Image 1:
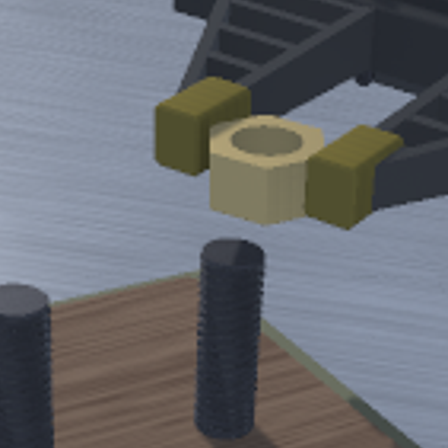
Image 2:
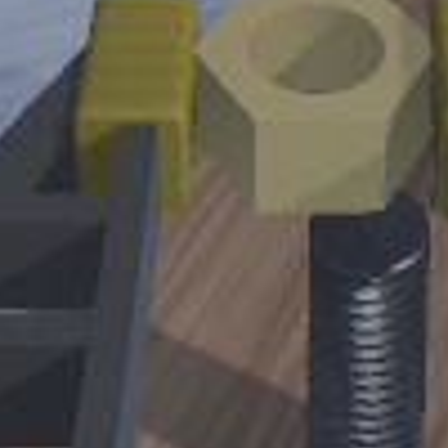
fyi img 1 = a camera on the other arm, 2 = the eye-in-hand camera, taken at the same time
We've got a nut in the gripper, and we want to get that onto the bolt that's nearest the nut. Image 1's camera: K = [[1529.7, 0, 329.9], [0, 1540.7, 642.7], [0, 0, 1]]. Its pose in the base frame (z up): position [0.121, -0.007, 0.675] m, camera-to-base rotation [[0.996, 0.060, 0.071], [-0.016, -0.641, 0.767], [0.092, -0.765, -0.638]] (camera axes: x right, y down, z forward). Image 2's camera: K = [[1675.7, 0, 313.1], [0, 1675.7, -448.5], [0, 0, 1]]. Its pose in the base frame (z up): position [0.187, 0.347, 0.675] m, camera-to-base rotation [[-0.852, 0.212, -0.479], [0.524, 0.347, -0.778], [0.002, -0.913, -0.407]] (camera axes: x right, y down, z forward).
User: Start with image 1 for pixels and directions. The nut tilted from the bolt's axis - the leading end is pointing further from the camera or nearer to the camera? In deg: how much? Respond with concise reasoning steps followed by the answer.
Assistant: If it were straight, the nut would be seen about 66° from end-on
It's seen about 65° from end-on
Its top leans 66 - 65 = 1° nearer to the camera, so its leading end points further from the camera
So: 1 degree further
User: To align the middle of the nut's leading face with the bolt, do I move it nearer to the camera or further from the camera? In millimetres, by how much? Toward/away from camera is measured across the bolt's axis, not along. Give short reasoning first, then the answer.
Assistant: Image 1: leading end at (265, 197), bolt at (233, 251)
Image 2: leading end at (312, 137), bolt at (369, 224)
Let g be the gap along the axis, d the offset away from image 1's camera, and s the offset to the right in image 1
s ≈ 5.0 mm
In image 1 it looks 9.3 mm out along the axis: 0.9 g + 0.43 d = 9.3
In image 2 it looks 7.2 mm out along the axis: 0.7 g - 0.59 d - 0.4 s = 7.2
Solving: g = 11.3 mm, d = -2.1 mm
So: 2.1 mm further
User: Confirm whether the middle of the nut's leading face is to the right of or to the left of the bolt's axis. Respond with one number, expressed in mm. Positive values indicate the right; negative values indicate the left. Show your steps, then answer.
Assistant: Leading end at (265, 197), bolt at (233, 251)
Gap along the axis ≈ 11.4 mm
Pushed straight on, it lands at (261, 259)
Its miss has a component of 28.2 px to the right
Scale that way ≈ 5.62 px/mm
Offset = 28.2 / 5.62 = 5.0 mm
So: 5.0
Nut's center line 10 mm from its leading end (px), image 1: (266, 141)
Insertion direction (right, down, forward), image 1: [-0.09, 0.76, 0.64]
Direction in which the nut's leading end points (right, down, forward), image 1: [-0.06, 0.76, 0.65]
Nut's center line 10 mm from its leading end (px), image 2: (315, 48)
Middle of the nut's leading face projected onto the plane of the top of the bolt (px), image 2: (312, 230)
